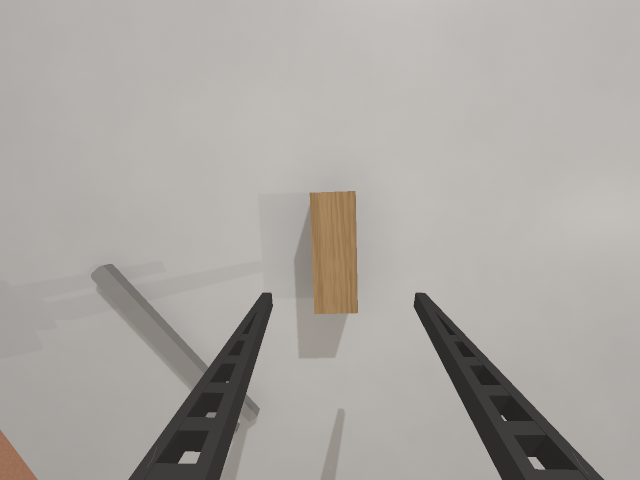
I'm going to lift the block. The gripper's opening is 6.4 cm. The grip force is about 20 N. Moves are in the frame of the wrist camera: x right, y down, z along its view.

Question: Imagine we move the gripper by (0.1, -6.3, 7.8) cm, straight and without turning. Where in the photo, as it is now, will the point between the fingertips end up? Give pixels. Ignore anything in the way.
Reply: (334, 192)

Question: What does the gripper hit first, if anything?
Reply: The table

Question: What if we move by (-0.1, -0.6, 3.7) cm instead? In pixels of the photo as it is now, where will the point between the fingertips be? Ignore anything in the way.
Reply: (335, 274)

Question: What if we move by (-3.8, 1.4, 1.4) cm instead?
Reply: (265, 320)
